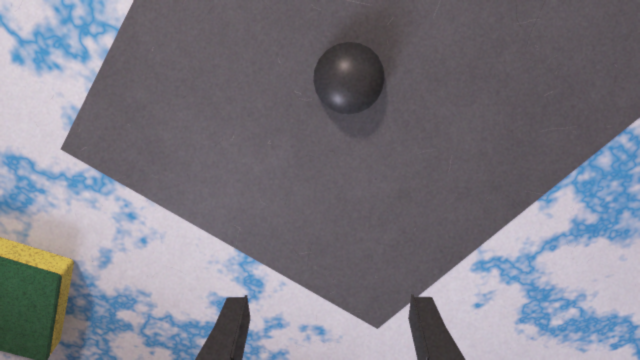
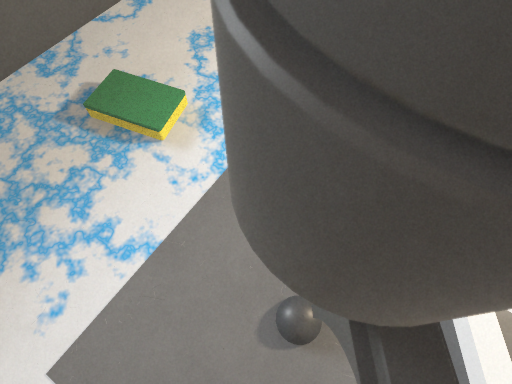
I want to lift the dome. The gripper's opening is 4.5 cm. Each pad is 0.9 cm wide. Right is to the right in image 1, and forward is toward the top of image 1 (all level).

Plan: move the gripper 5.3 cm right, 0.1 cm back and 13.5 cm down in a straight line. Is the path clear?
Yes
